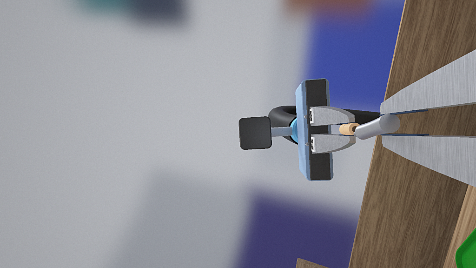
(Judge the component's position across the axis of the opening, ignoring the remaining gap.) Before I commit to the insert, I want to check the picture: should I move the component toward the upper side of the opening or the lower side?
Move it toward the upper side in the picture.
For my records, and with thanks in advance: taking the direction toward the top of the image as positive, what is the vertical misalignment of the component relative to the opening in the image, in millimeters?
-3 mm
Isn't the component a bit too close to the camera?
Yes
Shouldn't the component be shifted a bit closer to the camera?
No
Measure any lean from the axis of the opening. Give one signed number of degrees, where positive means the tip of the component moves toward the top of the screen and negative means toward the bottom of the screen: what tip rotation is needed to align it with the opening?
7
